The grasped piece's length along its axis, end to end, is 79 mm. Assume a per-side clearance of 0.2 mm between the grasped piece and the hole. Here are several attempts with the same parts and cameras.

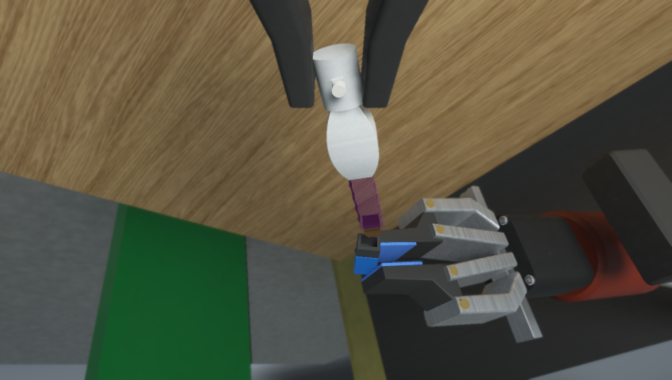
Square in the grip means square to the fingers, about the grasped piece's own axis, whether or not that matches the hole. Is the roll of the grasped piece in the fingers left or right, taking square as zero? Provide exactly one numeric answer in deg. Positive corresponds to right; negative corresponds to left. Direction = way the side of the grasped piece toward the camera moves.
-1
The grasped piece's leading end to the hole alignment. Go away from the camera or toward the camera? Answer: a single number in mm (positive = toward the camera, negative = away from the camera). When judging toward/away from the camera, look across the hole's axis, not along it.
+2.2
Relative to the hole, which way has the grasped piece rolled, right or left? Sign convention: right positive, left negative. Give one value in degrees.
+5
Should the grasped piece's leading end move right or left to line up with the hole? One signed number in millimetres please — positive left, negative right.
+1.4
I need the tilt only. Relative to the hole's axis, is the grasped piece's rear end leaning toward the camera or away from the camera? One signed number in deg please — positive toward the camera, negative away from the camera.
-9
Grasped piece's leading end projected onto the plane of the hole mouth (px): [373, 237]
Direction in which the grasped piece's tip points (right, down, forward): [0.21, 0.72, 0.66]

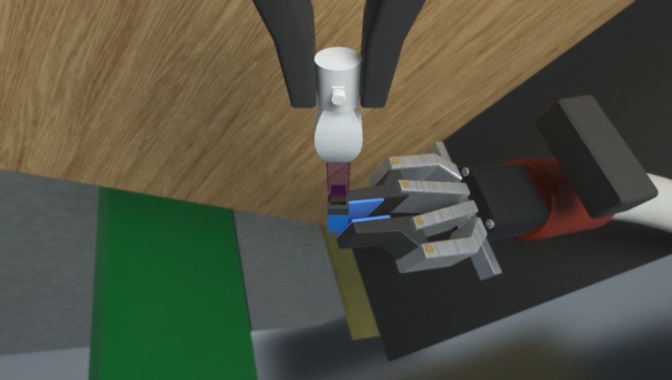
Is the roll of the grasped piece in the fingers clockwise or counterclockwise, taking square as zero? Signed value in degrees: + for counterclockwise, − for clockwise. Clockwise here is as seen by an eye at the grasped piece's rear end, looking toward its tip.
0
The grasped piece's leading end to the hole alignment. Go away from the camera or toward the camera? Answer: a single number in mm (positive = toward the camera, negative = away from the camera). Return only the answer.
0.0
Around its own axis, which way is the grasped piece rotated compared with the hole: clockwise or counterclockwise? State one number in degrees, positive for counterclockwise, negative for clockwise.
0
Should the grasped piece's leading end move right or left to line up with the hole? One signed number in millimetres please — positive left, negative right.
0.0
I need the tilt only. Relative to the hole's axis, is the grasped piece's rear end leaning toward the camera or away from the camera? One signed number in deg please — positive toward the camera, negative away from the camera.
0
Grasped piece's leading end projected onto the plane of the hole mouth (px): [338, 200]
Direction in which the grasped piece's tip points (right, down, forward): [0.01, 0.50, 0.86]
